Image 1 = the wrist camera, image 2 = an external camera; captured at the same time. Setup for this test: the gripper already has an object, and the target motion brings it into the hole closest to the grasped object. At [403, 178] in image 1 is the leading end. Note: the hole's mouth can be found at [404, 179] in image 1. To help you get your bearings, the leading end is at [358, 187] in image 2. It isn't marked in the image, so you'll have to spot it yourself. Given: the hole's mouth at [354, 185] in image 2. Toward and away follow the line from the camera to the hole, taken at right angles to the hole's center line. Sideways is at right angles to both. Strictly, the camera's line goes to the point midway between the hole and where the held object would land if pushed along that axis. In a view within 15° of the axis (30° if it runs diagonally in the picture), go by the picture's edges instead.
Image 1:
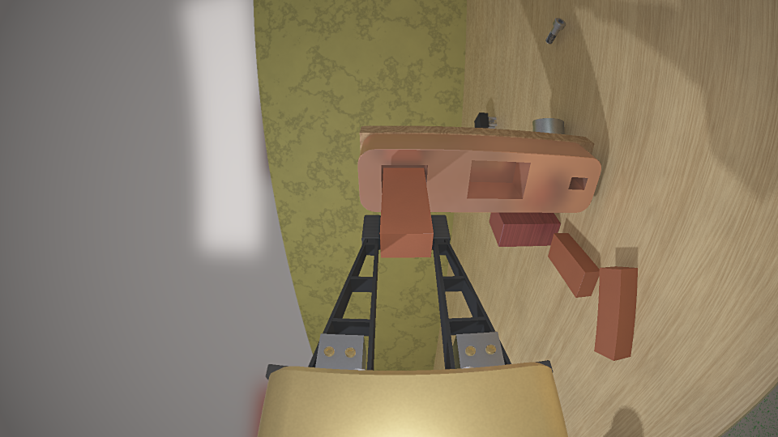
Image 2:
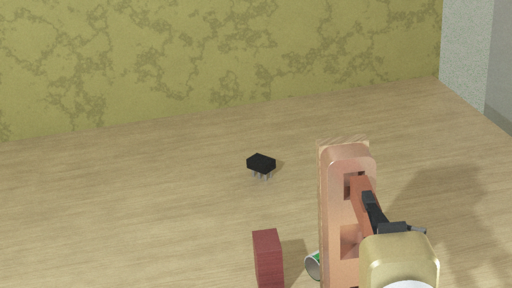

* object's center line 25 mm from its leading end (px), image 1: [404, 200]
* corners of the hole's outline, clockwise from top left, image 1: [381, 165], [427, 165], [426, 192], [381, 192]
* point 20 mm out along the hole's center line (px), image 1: [405, 193]
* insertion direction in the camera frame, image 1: [0.00, -0.57, 0.82]
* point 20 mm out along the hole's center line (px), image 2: [359, 196]
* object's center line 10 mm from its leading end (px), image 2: [360, 192]
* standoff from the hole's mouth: 5 mm
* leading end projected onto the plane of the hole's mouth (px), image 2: [357, 184]
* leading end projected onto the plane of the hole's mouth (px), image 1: [403, 175]

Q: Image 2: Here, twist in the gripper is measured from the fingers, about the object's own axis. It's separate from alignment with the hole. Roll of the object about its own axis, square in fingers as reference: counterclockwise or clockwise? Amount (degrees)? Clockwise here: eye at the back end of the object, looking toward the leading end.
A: 0°

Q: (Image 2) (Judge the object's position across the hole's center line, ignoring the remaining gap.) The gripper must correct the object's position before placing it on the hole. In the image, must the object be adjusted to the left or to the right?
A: To the left

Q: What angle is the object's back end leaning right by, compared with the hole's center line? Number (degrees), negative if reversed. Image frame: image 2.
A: -4
